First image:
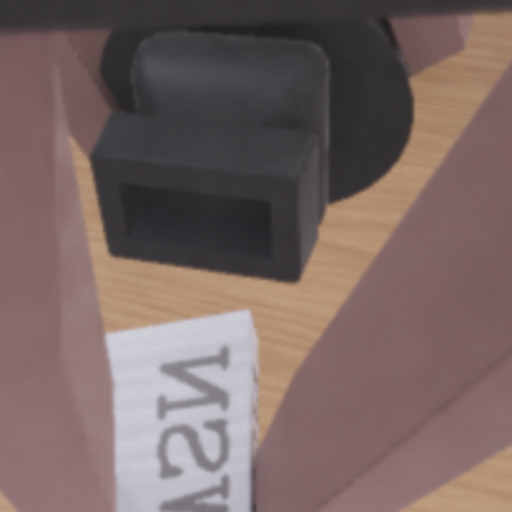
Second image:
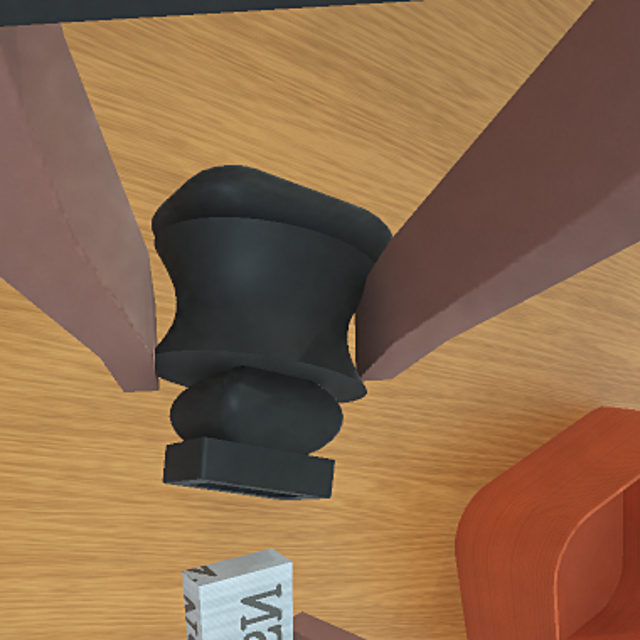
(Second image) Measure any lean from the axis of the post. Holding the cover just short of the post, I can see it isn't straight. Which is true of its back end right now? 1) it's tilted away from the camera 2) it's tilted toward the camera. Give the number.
1
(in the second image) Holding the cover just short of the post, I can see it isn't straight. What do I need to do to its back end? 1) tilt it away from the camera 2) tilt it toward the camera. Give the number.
2
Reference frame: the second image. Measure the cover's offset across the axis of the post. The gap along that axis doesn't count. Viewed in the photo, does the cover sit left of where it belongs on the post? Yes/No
No
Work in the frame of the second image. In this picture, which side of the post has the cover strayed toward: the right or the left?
It has strayed toward the right.
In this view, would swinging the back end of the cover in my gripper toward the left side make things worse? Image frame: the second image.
No
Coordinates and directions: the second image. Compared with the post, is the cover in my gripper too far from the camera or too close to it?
It's too far from the camera.
